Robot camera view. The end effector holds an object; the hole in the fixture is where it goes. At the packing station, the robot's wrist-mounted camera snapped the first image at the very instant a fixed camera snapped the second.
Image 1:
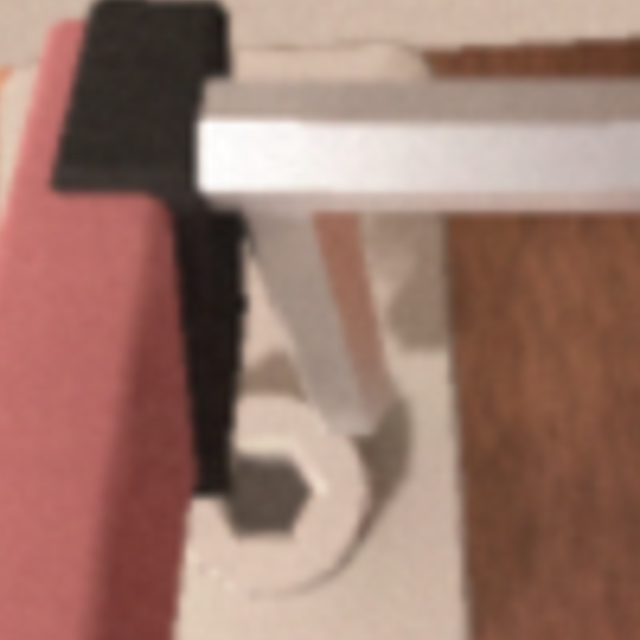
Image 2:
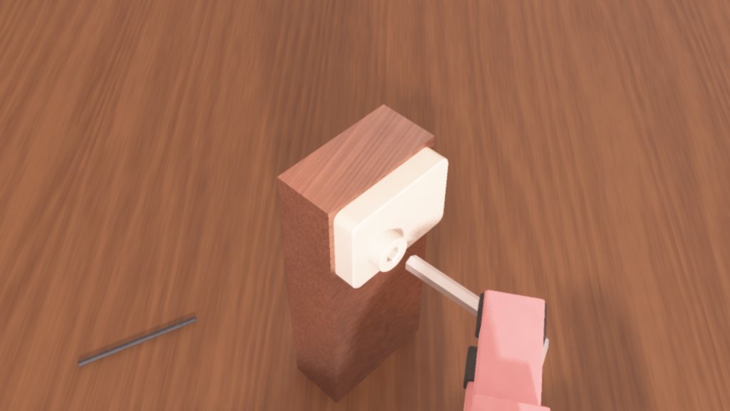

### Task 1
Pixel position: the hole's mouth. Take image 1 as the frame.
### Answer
(265, 490)
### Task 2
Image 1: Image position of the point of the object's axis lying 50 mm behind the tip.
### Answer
(300, 229)
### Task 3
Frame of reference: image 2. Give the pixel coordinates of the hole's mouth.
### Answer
(393, 255)
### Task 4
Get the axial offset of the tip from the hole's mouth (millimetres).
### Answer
3.1 mm
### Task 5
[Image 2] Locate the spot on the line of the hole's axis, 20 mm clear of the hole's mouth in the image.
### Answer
(429, 281)
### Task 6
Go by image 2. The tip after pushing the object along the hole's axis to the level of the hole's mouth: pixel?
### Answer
(404, 257)
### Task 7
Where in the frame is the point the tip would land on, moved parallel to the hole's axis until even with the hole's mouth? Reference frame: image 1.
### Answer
(351, 404)
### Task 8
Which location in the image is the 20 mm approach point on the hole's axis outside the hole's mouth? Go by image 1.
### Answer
(243, 453)
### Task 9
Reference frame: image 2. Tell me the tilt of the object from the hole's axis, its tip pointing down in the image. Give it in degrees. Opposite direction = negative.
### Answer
2
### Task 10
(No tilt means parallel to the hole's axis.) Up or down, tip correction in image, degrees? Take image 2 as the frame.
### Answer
Up 2°
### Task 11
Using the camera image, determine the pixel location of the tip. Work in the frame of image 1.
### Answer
(350, 398)
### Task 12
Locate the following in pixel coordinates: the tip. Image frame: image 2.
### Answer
(409, 261)
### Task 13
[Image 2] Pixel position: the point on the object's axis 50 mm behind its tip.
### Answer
(504, 324)
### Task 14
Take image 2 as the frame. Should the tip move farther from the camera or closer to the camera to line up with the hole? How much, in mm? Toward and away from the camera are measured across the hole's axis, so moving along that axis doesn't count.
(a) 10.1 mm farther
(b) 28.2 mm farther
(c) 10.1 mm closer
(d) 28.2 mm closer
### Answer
c
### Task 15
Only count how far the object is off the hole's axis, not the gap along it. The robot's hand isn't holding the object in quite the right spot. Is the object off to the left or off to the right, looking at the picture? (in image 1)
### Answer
It's off to the right.
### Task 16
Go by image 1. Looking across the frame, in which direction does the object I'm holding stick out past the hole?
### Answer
To the right.
